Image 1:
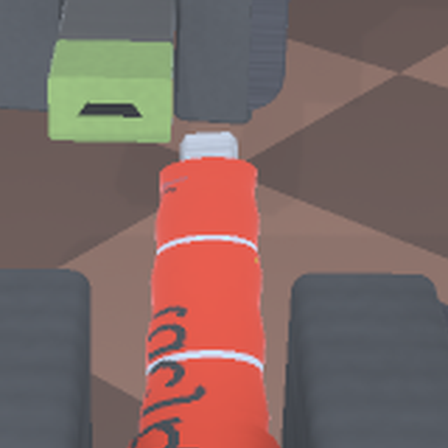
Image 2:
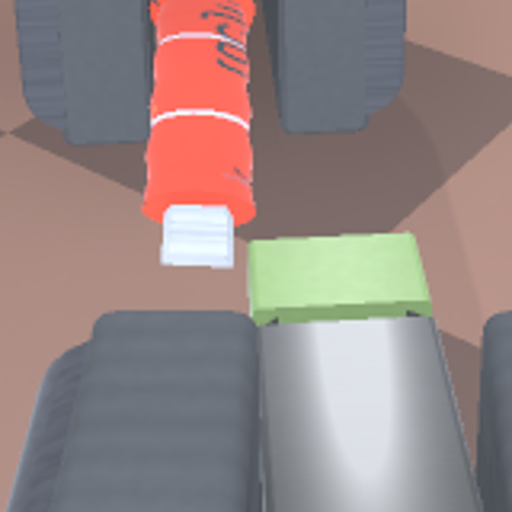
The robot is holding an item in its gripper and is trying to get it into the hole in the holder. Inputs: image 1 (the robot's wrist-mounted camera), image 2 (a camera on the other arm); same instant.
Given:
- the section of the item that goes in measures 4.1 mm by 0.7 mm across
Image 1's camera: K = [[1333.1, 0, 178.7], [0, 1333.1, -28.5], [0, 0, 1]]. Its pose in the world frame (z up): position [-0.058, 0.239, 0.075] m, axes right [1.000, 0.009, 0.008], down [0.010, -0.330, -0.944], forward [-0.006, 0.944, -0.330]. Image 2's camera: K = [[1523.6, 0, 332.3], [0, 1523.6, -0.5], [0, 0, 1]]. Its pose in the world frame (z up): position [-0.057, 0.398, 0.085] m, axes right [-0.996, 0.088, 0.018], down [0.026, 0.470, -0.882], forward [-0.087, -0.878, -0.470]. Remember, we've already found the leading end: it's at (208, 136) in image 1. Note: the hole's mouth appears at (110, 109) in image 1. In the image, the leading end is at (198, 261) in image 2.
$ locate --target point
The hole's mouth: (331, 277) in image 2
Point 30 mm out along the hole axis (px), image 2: (295, 41)
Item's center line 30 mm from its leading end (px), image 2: (201, 29)
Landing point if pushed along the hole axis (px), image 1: (208, 117)
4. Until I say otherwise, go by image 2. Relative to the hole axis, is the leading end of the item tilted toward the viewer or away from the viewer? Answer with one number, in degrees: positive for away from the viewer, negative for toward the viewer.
0.7
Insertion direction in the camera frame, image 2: [0.09, 0.41, -0.91]
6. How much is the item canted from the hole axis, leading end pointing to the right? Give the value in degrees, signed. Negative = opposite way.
-1.1
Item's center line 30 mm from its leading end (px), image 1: (204, 417)
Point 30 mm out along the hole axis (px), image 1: (78, 376)
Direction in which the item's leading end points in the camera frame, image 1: [0.03, -0.38, 0.93]
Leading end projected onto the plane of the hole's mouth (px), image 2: (198, 291)
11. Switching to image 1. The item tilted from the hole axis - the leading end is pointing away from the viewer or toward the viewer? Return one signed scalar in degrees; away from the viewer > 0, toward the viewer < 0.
0.7
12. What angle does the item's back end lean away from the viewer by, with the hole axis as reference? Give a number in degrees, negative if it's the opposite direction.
-0.7
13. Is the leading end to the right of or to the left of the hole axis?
Right
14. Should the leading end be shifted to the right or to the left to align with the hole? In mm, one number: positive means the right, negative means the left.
-7.4
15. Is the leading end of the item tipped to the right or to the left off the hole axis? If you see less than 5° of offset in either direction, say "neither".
neither
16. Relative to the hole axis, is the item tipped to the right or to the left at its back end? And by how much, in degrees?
Left, 1.1°
